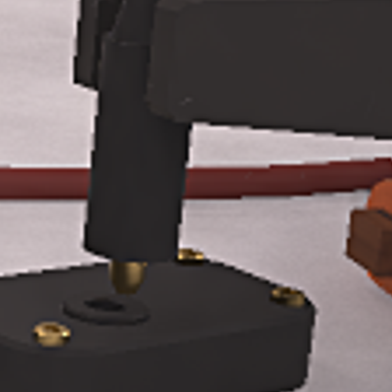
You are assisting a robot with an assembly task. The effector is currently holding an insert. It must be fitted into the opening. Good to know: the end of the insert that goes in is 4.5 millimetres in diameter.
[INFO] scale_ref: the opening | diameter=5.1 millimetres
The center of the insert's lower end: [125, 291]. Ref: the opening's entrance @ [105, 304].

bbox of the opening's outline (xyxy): [86, 298, 125, 310]
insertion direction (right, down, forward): [-0.07, 0.95, 0.31]
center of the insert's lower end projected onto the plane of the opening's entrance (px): [124, 304]
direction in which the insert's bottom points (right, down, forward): [-0.07, 0.95, 0.31]

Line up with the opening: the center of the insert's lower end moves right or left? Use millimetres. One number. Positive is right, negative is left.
-2.4
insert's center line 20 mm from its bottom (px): [141, 140]
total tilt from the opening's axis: 0°
